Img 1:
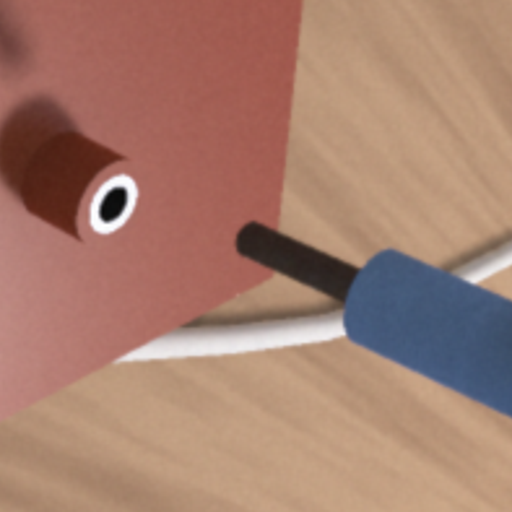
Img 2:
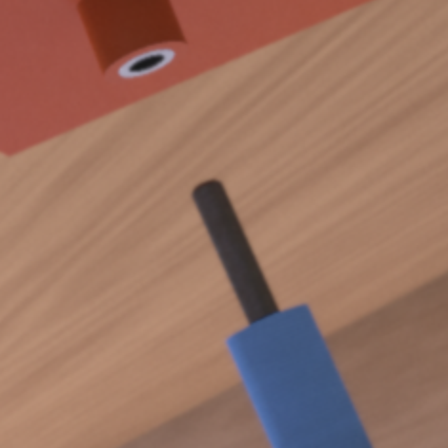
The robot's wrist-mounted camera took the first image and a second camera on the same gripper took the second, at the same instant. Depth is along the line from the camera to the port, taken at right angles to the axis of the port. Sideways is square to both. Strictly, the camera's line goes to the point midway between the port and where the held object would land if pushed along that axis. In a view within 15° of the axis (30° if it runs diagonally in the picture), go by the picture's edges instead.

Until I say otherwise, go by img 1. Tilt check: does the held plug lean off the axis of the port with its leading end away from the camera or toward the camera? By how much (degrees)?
away, 1°
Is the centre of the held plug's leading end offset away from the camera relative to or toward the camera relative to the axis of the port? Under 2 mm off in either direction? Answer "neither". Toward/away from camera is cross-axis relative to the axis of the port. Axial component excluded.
away
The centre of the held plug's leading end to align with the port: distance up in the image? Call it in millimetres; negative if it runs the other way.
-3.5
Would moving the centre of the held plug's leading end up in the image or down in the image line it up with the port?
down
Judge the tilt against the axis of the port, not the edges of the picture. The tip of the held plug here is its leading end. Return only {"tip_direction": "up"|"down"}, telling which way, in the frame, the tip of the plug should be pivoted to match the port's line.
{"tip_direction": "up"}
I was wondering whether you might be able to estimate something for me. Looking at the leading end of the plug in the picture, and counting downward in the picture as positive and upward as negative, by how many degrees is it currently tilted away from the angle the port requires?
+2°
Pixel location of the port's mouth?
[113, 204]
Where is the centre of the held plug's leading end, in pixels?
[244, 236]
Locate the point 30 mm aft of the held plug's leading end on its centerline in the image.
[470, 339]
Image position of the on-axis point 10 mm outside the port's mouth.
[178, 238]
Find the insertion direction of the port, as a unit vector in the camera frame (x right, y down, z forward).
[-0.82, -0.33, 0.47]
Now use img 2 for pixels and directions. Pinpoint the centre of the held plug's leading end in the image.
[204, 184]
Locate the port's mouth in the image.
[146, 63]
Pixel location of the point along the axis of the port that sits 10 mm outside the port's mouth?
[177, 141]
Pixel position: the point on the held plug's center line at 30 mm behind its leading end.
[309, 418]
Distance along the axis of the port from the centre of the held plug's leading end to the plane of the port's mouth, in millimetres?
14.7 mm
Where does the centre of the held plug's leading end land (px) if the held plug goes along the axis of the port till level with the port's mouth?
[160, 72]
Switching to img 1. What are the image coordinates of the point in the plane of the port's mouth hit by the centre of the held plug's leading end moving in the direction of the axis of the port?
[147, 186]
